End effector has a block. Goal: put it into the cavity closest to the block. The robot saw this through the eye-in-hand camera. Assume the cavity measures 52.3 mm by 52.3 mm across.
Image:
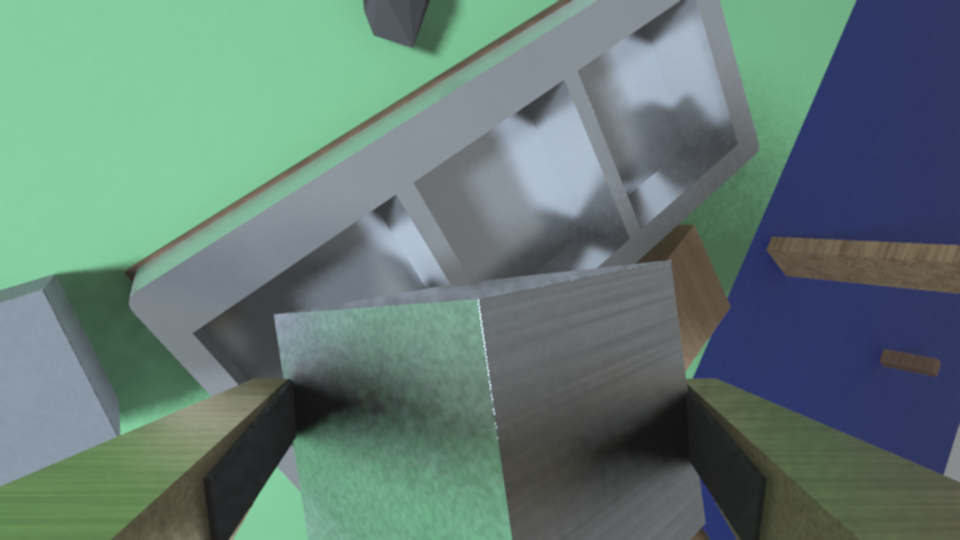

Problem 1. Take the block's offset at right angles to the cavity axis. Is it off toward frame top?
No

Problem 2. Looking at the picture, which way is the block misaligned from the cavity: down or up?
Down

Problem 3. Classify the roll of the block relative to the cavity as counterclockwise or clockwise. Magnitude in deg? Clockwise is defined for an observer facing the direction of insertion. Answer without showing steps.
Clockwise, 30°

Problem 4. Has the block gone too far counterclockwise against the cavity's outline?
No

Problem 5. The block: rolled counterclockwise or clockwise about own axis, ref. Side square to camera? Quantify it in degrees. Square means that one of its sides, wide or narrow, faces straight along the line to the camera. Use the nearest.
Counterclockwise, 22°

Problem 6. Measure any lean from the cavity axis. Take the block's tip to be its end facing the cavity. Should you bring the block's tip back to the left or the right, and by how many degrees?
The right, 14°

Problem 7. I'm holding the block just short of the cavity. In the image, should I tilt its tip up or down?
Up

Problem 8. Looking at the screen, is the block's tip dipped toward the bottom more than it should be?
Yes

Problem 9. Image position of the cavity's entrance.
(365, 347)

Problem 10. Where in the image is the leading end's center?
(394, 402)

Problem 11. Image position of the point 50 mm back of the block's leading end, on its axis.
(586, 430)

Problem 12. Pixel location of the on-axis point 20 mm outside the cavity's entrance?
(397, 372)

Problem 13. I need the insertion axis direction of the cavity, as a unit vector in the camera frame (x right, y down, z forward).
[-0.51, -0.15, 0.85]

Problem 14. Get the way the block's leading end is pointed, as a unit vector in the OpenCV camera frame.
[-0.69, 0.08, 0.72]

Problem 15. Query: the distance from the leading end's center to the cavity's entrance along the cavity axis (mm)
17.2 mm

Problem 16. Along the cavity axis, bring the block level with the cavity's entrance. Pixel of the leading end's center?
(368, 377)

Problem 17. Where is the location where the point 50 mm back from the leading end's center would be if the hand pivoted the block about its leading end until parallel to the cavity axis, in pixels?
(528, 529)

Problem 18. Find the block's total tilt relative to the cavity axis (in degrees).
19°
